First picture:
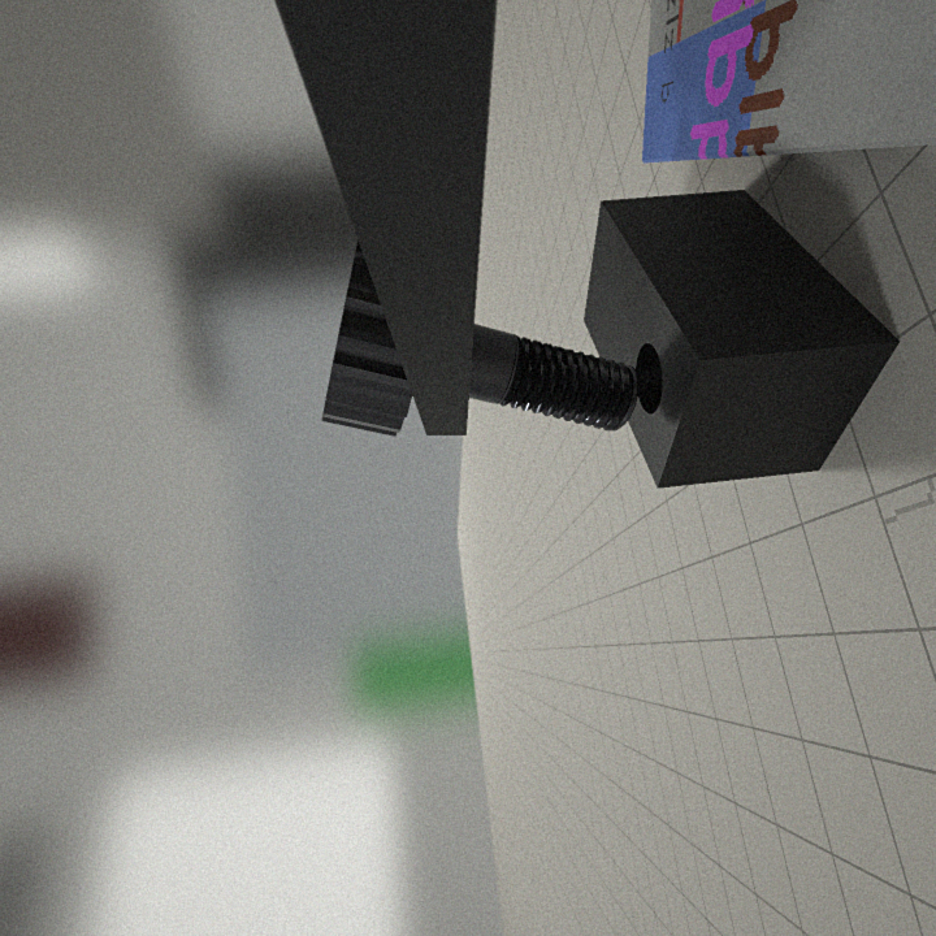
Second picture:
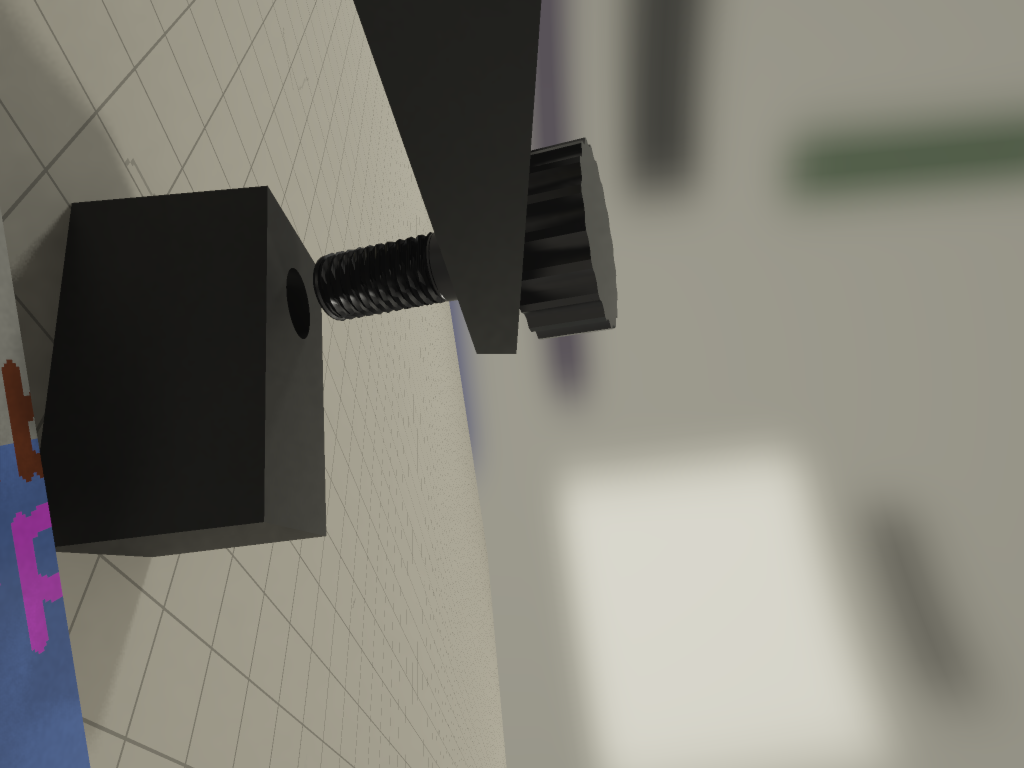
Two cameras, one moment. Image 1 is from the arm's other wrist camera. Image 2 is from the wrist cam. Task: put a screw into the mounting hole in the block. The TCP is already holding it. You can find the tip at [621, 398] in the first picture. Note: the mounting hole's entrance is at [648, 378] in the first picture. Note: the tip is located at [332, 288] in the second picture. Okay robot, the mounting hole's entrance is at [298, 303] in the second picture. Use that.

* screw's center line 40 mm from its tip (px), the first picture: [342, 328]
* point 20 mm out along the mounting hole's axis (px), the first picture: [512, 392]
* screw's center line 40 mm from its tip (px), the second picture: [599, 236]
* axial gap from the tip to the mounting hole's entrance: 5 mm
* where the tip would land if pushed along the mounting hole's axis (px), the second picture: [301, 291]
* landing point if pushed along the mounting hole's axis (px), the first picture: [652, 395]
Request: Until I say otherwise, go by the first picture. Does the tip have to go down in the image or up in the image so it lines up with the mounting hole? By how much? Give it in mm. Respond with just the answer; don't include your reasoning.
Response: up, 2 mm
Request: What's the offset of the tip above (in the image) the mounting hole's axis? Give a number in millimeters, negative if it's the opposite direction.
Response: -2
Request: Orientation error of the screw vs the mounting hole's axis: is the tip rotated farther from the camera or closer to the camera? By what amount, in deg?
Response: farther, 9 degrees
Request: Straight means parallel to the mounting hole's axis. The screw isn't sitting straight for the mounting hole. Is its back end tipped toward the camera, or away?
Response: Toward
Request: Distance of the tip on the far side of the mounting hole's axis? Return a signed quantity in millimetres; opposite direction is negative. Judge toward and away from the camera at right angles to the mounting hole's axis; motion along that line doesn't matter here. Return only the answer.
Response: -1
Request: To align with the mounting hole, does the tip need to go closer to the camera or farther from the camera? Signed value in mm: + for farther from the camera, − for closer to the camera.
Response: 1
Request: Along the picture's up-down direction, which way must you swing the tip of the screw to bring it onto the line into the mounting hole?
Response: Upward
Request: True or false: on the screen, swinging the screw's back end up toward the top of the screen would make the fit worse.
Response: True
